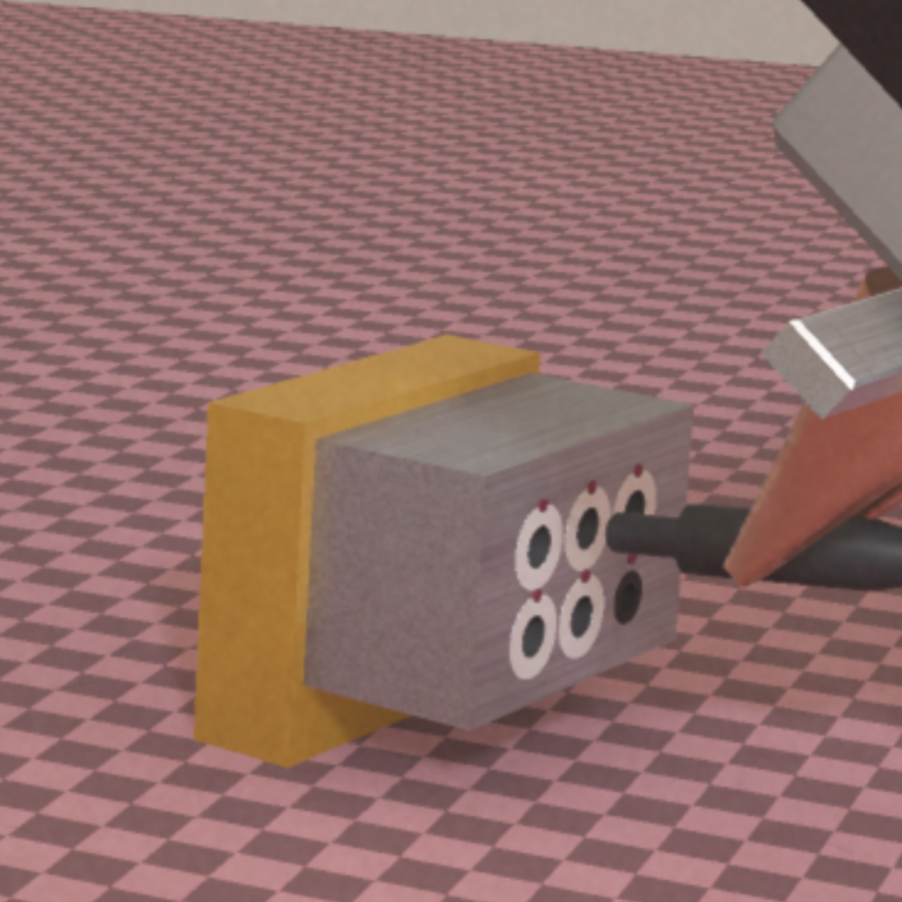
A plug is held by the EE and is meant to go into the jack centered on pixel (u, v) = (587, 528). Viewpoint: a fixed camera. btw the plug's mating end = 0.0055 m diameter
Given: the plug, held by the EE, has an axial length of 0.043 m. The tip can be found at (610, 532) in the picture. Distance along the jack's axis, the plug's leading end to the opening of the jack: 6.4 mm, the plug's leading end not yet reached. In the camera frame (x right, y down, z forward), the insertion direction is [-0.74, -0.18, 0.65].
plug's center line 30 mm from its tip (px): (828, 551)
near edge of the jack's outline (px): (577, 526)
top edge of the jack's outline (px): (592, 506)
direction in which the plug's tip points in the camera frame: [-0.81, -0.06, 0.59]
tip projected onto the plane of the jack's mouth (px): (569, 522)
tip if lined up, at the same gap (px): (629, 537)
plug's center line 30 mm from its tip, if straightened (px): (816, 578)
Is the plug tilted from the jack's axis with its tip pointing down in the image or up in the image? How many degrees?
down, 7.2°
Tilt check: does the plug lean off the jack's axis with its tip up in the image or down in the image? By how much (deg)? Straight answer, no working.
down, 7.2°
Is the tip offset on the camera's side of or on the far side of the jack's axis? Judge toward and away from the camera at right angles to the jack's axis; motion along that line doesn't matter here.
camera's side
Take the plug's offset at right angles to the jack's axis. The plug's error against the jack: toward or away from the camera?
Toward
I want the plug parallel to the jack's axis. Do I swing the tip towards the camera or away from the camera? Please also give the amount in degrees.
away, 4.2°
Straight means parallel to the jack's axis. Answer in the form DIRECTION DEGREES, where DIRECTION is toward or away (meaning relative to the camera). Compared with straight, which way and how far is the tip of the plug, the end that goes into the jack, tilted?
toward 4.2
